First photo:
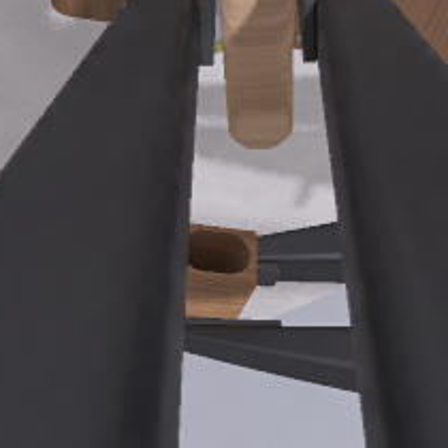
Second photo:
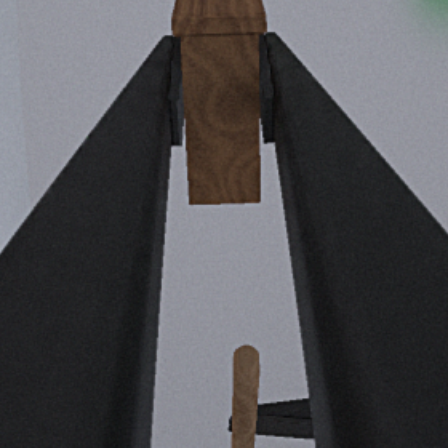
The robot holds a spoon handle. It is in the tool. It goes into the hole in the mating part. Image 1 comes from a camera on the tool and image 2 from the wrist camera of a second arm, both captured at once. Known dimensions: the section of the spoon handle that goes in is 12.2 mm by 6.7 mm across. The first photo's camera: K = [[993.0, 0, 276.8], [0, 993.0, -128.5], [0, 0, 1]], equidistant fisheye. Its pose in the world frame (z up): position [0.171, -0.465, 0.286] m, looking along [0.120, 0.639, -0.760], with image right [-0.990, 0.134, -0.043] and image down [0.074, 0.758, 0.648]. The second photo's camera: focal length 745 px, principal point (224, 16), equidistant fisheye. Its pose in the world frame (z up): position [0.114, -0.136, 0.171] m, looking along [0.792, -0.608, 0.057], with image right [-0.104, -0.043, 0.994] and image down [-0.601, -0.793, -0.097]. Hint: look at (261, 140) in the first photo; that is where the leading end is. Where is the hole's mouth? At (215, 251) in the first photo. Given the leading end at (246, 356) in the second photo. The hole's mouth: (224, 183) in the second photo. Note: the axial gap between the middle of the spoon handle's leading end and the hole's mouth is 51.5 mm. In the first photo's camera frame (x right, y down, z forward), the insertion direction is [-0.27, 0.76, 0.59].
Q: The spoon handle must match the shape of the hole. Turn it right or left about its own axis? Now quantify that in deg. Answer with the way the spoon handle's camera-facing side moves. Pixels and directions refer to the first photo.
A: 2° left
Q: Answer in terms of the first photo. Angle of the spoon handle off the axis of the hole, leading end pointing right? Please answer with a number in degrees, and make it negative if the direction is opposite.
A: 16
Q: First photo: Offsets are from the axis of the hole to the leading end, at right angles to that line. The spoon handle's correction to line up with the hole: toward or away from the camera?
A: Away
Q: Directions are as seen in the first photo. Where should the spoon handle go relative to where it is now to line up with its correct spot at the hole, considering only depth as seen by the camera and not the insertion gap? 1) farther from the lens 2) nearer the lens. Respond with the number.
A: 1
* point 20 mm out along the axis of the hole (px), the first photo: (236, 208)
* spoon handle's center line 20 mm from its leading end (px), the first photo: (258, 72)
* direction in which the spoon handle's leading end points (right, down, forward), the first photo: [0.01, 0.80, 0.60]
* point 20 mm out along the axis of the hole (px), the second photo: (226, 260)
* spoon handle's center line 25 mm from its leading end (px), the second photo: (244, 404)
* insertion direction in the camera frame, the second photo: [-0.03, -0.97, -0.24]
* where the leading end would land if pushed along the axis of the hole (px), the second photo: (243, 176)
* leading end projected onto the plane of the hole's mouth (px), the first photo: (202, 265)
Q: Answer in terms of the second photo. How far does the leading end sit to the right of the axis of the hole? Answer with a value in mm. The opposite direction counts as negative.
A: 4.1
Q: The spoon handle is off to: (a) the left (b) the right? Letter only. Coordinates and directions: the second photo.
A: b
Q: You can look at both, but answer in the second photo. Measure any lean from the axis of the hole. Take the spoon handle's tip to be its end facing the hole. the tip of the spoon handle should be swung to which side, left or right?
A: left
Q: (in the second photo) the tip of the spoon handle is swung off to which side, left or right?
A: right
